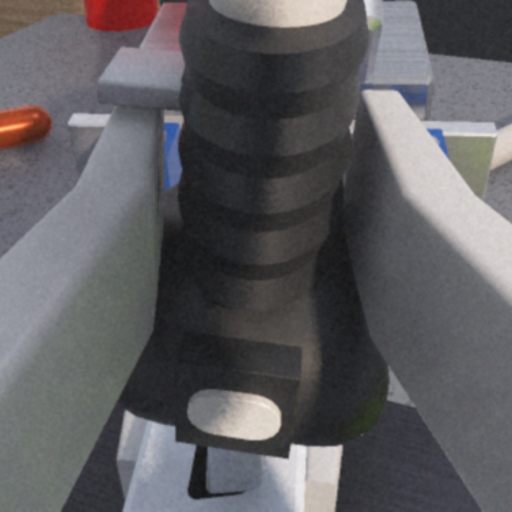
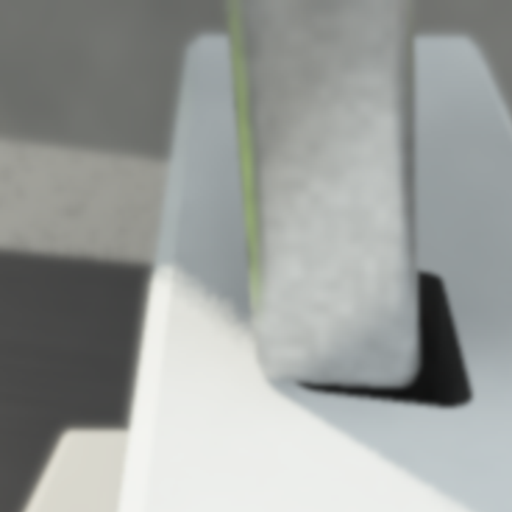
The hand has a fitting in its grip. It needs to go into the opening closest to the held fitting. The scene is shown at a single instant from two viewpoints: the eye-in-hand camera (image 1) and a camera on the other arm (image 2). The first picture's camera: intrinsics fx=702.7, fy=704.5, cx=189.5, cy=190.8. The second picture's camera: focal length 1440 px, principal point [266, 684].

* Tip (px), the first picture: [238, 451]
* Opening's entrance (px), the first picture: [224, 451]
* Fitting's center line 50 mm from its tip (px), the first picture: [266, 122]
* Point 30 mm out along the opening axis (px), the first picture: [214, 280]
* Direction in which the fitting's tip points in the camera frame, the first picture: [-0.02, 0.84, 0.54]
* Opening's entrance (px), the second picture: [373, 333]
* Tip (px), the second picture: [331, 324]
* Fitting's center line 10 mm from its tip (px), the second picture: [320, 104]
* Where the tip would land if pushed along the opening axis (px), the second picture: [330, 332]
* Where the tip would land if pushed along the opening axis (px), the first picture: [238, 453]

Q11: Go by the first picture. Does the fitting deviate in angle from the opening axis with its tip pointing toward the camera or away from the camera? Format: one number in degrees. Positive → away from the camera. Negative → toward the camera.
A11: 1

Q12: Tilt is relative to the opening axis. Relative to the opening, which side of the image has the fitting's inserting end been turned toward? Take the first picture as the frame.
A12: Left

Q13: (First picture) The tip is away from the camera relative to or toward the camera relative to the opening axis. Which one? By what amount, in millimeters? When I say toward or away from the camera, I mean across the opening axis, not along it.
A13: Toward, 0.3 mm

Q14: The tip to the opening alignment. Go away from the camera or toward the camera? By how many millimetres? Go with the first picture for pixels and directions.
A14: Away, 0.3 mm

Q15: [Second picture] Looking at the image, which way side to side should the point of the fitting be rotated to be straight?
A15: Left
